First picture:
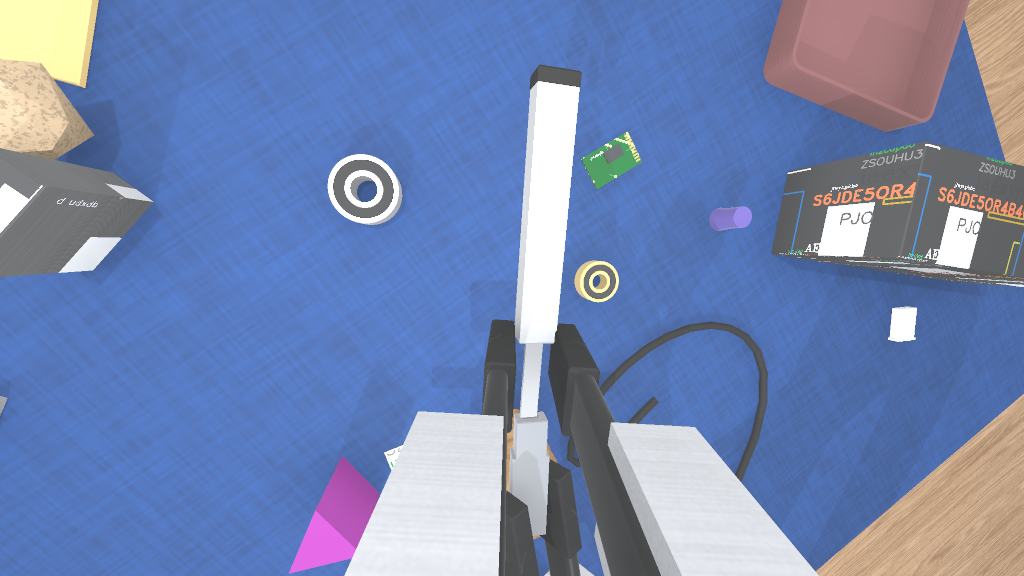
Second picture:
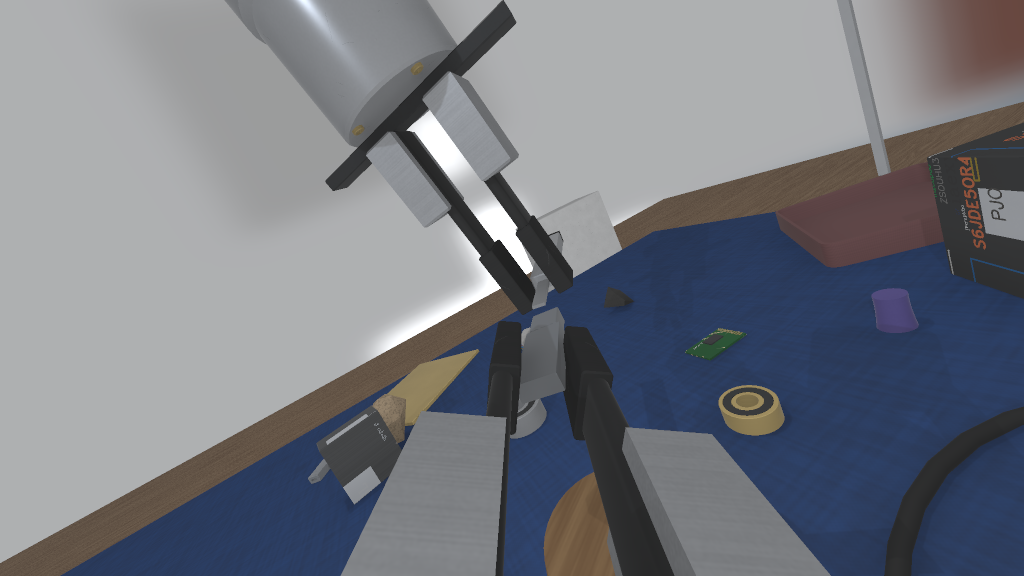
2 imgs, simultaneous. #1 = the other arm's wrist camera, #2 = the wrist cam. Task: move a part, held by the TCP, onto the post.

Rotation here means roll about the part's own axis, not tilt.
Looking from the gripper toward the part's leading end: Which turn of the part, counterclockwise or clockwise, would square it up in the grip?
Clockwise
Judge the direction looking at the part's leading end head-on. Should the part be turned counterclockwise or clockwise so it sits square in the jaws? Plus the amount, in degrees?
Counterclockwise, 31.0°
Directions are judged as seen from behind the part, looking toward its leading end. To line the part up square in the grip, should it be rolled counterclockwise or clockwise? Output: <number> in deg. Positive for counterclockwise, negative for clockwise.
-31.0
